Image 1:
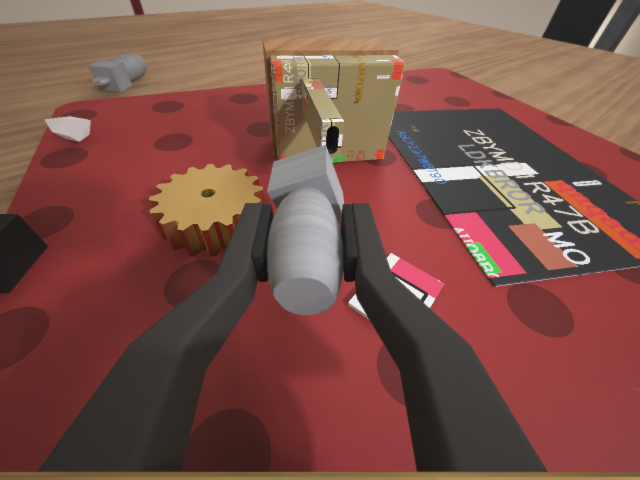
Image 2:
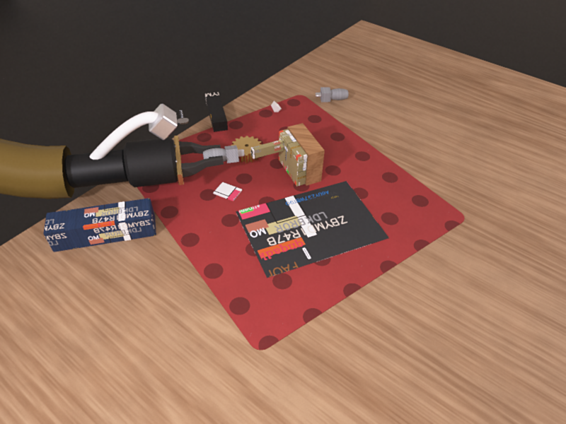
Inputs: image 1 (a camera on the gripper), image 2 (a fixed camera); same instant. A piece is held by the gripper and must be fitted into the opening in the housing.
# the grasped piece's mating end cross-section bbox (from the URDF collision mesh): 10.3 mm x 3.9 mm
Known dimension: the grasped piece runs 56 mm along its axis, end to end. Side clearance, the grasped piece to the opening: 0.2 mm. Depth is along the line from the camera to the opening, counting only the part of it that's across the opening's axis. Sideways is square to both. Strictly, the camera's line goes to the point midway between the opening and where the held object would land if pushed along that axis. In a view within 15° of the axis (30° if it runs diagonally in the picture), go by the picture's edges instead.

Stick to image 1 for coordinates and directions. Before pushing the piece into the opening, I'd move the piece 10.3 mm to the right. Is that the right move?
Not yet. Tilt the piece's tail end 10.5° to the right and 5.0° further from the camera, pivoting on its leading end. Turn it 22.0° clockwise, as seen from its tail end. Then make that move, and slide it straight in.
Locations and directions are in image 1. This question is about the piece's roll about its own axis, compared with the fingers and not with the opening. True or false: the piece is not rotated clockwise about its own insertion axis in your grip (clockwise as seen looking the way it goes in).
True
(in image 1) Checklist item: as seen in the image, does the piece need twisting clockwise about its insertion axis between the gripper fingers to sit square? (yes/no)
Yes
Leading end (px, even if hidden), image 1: (310,162)
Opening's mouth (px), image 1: (332,140)
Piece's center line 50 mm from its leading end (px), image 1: (305,275)
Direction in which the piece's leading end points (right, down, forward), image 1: [0.00, -0.72, 0.70]
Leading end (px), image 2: (244,152)
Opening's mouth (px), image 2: (251,153)
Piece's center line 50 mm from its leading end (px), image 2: (208,156)
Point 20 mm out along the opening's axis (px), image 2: (238,156)
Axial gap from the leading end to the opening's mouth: 8.1 mm
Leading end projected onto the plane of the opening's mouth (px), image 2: (249,151)
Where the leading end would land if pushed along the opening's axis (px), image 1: (306,151)
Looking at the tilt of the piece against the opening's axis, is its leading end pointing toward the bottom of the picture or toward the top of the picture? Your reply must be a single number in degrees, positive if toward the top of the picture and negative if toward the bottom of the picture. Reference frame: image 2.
-7.9
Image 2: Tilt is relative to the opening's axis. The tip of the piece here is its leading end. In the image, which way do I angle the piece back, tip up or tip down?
Tip up
